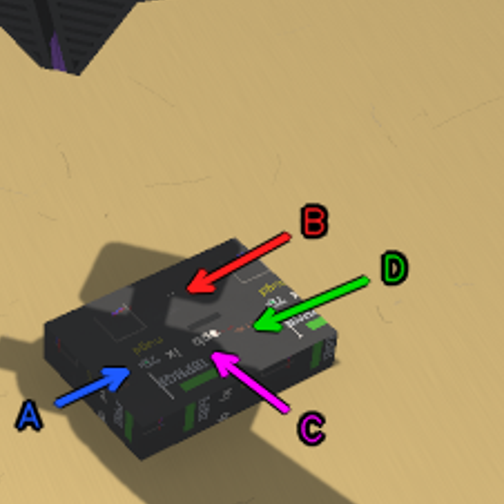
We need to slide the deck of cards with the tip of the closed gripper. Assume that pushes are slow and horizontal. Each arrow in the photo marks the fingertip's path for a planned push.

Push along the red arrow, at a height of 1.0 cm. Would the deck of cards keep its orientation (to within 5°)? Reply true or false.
false
